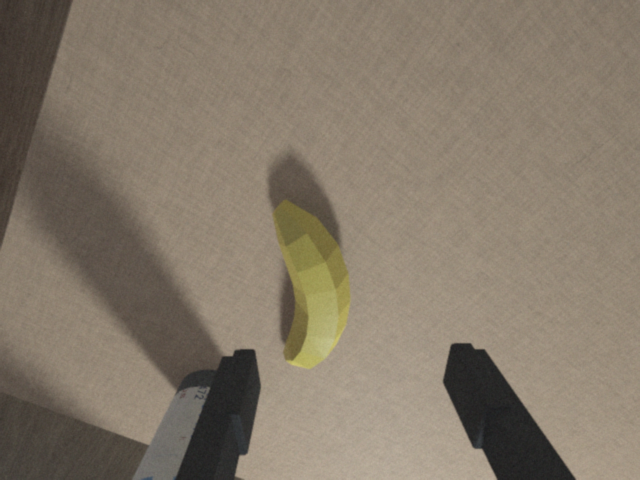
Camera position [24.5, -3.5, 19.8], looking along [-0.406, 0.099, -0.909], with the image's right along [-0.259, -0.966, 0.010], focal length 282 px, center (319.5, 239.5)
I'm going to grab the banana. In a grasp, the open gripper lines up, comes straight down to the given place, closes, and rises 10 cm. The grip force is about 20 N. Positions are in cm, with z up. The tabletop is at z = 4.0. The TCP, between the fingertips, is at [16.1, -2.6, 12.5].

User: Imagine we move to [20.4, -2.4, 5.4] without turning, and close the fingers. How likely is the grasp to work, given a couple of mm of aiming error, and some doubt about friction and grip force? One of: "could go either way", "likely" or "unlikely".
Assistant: unlikely

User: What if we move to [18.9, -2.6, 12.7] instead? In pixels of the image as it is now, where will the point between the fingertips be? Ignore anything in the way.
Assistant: [333, 308]

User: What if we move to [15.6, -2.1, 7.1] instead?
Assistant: [334, 292]
